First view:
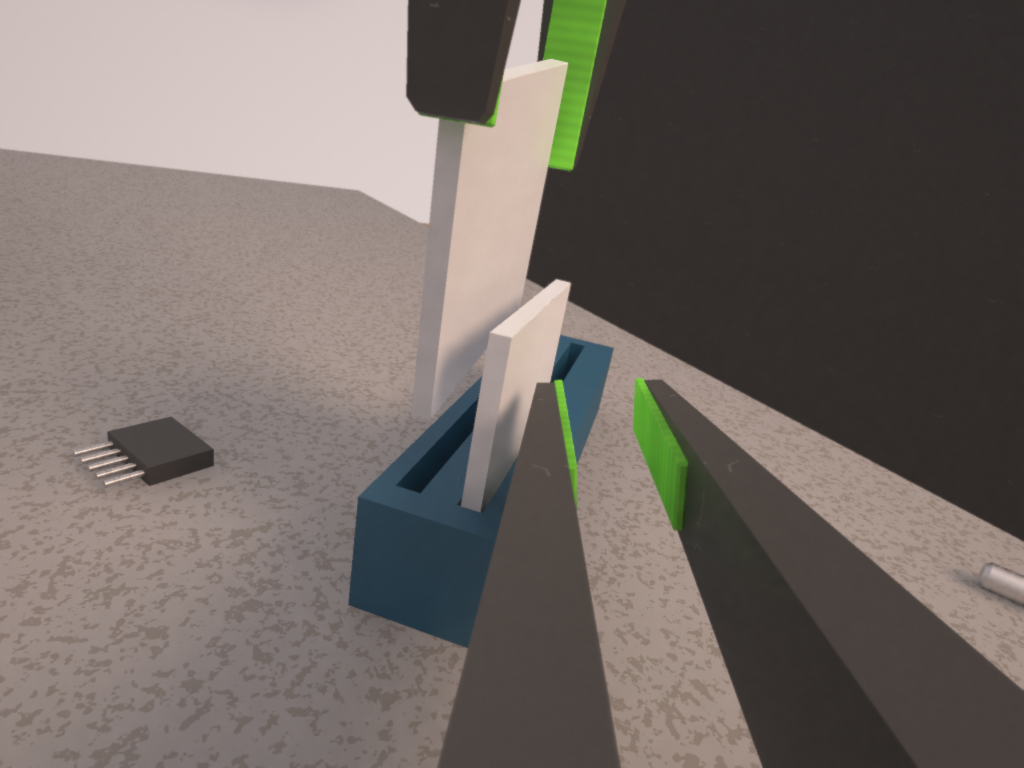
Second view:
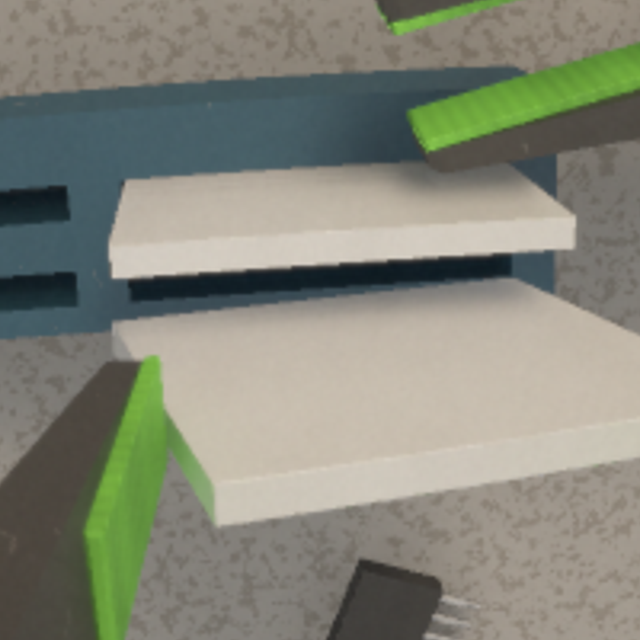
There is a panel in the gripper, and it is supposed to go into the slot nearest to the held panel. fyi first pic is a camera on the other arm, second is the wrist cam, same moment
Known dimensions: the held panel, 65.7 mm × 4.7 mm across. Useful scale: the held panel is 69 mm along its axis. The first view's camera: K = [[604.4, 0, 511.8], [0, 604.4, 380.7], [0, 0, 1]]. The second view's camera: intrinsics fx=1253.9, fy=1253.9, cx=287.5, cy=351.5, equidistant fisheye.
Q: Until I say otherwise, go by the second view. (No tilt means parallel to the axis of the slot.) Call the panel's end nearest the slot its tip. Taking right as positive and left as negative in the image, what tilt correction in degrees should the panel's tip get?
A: 13°

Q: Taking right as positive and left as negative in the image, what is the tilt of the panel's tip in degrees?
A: -13°

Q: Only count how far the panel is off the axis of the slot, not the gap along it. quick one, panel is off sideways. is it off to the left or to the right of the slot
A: to the left

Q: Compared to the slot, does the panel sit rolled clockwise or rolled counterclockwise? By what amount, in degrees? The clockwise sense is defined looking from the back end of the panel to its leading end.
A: Clockwise, 1°

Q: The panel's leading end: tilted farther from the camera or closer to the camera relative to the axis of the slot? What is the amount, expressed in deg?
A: 0°
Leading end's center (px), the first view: (474, 352)
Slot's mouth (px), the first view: (458, 432)
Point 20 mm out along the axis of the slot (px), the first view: (469, 366)
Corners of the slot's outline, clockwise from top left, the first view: (485, 390), (503, 395), (420, 493), (395, 485)
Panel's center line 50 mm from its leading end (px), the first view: (503, 165)
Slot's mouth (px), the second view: (322, 271)
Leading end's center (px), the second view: (321, 312)
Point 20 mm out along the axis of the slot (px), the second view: (334, 305)
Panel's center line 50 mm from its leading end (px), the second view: (447, 406)
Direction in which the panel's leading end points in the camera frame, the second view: [-0.28, -0.25, 0.93]
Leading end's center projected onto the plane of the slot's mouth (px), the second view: (308, 271)
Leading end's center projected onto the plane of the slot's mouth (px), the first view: (462, 429)

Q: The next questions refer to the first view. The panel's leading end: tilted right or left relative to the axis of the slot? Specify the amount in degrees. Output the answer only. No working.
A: 0°
